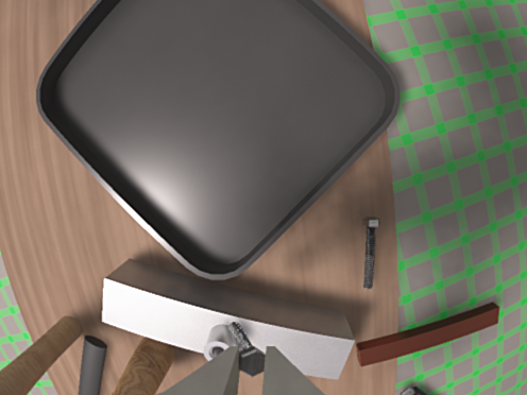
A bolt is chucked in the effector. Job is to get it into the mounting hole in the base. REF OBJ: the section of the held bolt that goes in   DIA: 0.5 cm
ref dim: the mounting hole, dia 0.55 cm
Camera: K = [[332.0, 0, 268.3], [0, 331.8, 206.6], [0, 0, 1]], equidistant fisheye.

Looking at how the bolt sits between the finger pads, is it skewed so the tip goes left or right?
left

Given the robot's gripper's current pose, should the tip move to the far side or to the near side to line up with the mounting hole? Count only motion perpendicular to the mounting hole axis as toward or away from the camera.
far side

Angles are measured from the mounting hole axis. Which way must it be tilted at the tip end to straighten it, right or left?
right

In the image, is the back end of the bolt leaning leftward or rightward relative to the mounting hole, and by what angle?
Rightward, 12°

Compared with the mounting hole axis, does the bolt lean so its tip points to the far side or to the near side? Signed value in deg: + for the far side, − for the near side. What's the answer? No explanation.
17
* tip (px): (234, 327)
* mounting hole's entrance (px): (217, 353)
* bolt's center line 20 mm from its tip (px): (243, 345)
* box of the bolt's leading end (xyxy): [228, 321, 240, 333]
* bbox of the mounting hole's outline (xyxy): [211, 348, 224, 358]
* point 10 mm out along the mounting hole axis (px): (214, 367)
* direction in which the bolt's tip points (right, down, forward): [-0.25, 0.06, 0.97]
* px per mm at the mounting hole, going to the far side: 1.9
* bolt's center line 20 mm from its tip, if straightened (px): (227, 357)
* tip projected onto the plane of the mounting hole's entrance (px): (235, 324)
